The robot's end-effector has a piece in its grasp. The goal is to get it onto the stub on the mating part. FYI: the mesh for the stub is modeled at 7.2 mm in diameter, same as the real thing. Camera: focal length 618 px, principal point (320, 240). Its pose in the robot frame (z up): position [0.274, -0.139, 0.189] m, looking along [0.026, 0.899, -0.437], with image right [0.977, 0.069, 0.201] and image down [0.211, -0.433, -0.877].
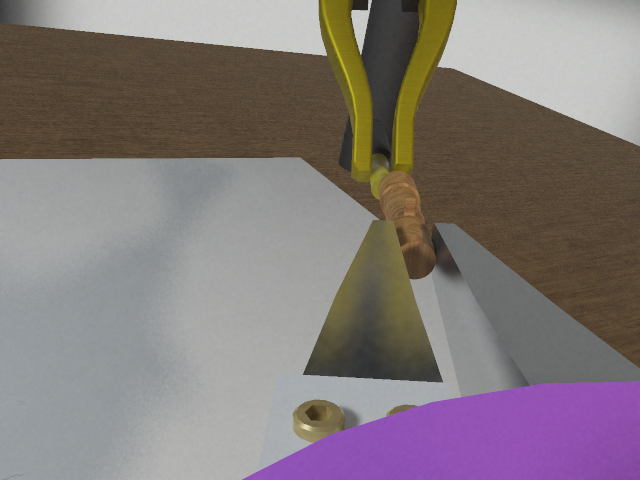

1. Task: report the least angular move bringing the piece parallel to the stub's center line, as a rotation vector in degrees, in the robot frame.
[0, 0, 0]

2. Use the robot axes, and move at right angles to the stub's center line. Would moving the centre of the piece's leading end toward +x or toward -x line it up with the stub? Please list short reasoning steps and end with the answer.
Move to the right ≈ -4.2 mm, along [0.90, 0.04, 0.43]
Move away from the viewer ≈ -0.8 mm, along [0.44, -0.09, -0.90]
x: -4.2 × 0.9 + -0.8 × 0.44 = -4.1 mm
Answer: -x

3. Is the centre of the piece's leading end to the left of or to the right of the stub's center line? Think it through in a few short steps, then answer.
Leading end at (396, 188), stub at (382, 189)
Gap along the axis ≈ 0.2 mm
Pushed straight on, it lands at (396, 188)
Its miss has a component of 13.7 px to the right
Scale that way ≈ 3.24 px/mm
Offset = 13.7 / 3.24 = 4.2 mm
Answer: Right

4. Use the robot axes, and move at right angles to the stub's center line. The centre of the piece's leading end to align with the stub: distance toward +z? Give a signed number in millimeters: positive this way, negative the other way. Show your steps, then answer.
Move to the right ≈ -4.2 mm, along [0.90, 0.04, 0.43]
Move away from the viewer ≈ -0.8 mm, along [0.44, -0.09, -0.90]
z: -4.2 × 0.43 + -0.8 × -0.9 = -1.1 mm
Answer: -1.1

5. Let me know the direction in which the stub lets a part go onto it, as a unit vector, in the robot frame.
[0.00, 1.00, -0.10]
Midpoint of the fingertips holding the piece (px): (411, 241)
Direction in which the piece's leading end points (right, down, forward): [0.05, -0.34, 0.94]
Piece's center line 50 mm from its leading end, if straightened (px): (411, 245)
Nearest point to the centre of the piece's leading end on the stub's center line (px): (382, 189)
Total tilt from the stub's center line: 0°
